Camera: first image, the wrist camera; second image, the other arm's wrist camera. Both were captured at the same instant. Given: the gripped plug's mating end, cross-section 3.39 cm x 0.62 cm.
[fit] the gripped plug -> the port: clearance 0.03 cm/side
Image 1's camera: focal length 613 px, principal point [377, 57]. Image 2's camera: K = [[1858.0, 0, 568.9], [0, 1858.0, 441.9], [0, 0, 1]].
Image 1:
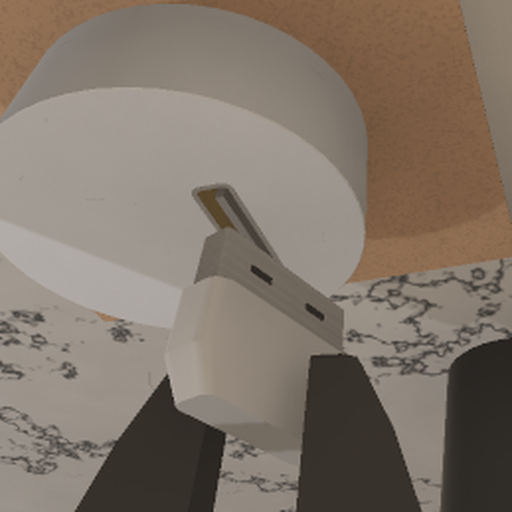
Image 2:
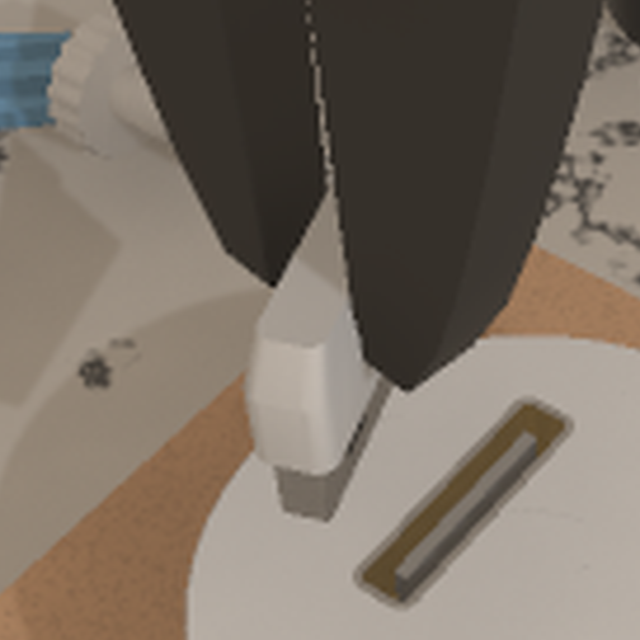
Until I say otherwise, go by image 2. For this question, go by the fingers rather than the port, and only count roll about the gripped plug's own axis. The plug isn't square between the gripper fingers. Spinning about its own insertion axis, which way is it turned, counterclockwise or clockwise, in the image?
counterclockwise

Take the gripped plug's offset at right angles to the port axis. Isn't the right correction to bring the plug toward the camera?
Yes

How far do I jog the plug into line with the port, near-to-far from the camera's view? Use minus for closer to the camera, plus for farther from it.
-4.1 mm

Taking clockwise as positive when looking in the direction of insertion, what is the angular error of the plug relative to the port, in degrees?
-19.3°

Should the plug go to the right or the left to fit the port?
It should go to the right.
